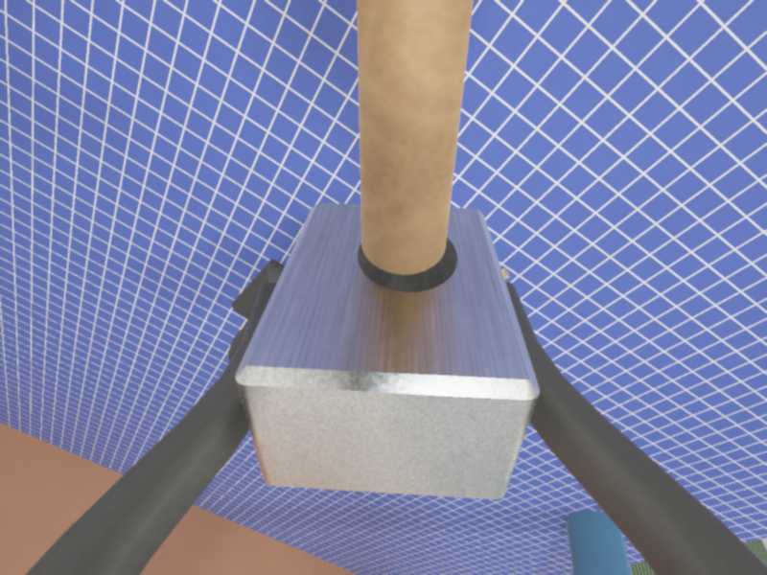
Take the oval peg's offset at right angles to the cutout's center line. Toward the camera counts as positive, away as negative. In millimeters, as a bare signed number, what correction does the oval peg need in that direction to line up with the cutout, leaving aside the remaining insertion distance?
1.0
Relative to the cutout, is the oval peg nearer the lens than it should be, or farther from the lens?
Farther
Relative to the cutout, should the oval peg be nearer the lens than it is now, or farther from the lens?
Nearer
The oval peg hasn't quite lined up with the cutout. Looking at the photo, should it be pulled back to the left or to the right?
It should be pulled back to the right.
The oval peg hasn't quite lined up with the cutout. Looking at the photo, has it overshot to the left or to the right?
It has overshot to the left.
